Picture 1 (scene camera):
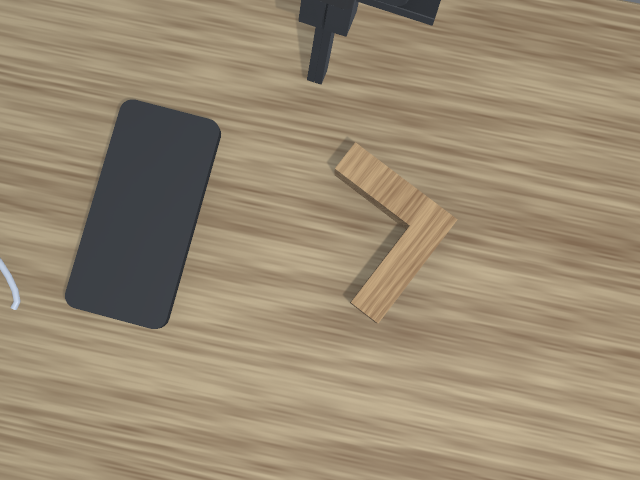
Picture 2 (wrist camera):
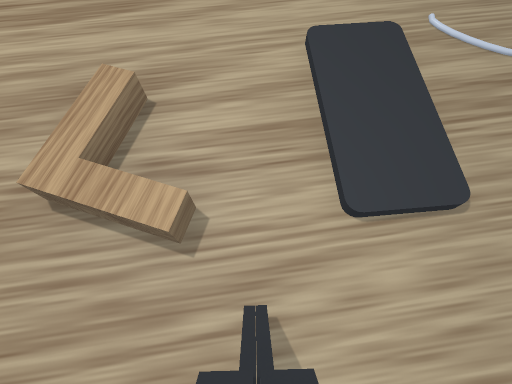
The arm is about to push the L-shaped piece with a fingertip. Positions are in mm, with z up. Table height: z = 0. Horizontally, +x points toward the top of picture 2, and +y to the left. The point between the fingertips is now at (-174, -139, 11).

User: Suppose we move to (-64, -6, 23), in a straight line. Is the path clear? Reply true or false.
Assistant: false

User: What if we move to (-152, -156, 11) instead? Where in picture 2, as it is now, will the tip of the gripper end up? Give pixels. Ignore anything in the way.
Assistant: (289, 274)

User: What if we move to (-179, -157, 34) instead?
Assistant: (299, 334)

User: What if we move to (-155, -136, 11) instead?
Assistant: (250, 280)
